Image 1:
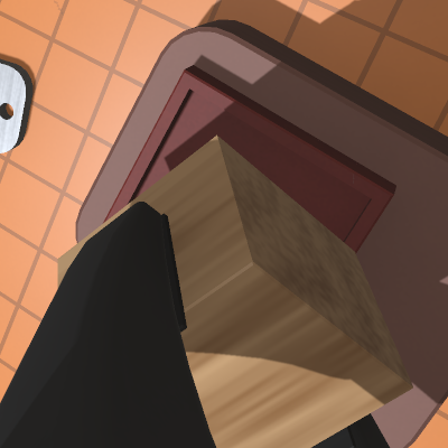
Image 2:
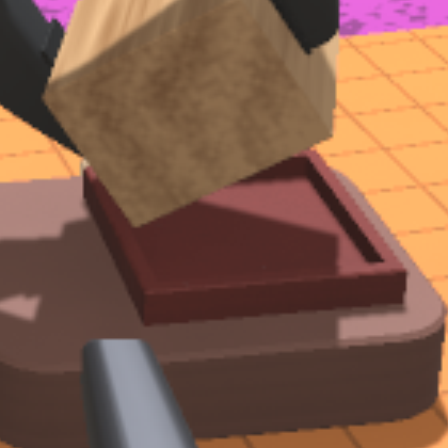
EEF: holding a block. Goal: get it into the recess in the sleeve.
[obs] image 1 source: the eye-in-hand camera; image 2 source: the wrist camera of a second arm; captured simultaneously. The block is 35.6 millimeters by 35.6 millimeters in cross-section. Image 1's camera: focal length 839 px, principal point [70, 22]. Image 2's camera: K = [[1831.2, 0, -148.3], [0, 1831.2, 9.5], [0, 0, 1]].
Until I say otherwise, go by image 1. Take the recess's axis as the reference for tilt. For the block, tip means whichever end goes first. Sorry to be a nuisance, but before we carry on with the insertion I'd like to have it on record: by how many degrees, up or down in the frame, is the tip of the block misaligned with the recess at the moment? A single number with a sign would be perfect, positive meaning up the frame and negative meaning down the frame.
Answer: +23°
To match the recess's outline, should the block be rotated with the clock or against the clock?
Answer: against
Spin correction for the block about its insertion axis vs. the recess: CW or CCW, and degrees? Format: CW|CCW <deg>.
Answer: CCW 22
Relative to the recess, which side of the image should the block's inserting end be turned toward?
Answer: Right
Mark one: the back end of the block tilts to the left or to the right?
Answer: right
